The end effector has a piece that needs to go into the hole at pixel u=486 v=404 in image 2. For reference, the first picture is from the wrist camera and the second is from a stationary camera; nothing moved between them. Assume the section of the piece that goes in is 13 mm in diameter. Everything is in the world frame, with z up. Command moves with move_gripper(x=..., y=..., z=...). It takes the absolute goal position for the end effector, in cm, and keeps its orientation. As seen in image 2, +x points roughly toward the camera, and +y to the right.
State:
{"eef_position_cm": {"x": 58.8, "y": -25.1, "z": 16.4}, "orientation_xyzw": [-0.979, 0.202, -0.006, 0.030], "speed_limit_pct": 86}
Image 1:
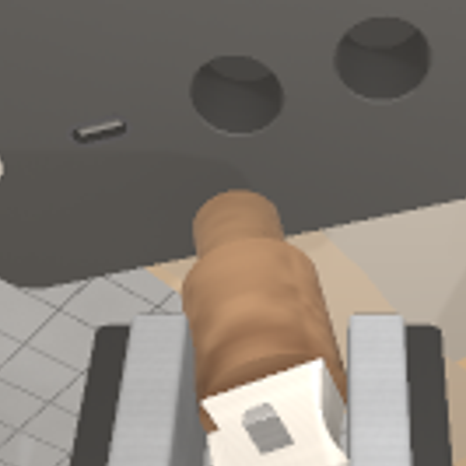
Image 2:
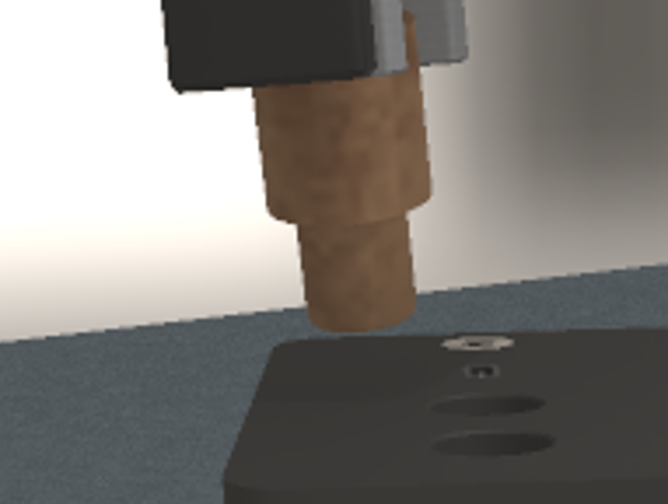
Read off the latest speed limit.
86%
